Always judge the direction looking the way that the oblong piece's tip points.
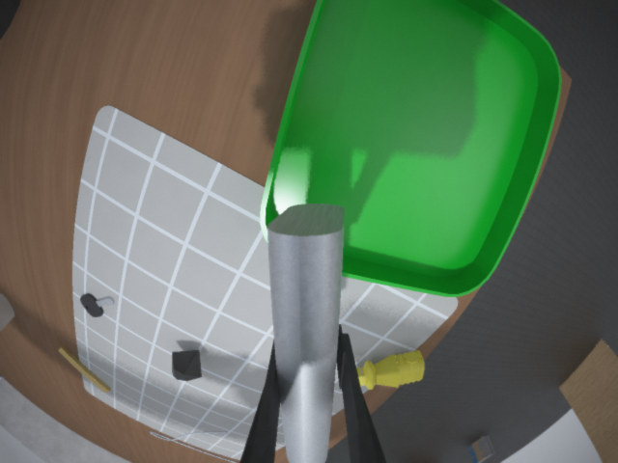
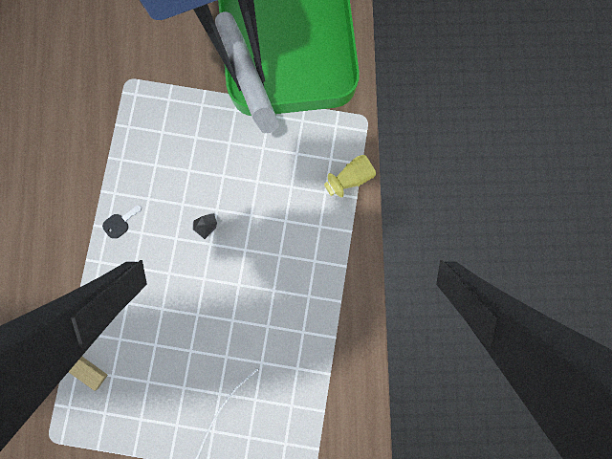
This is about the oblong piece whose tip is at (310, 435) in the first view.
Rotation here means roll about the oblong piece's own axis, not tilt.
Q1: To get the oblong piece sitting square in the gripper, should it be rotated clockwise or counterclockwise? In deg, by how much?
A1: 8° counterclockwise

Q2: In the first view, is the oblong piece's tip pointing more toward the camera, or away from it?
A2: away
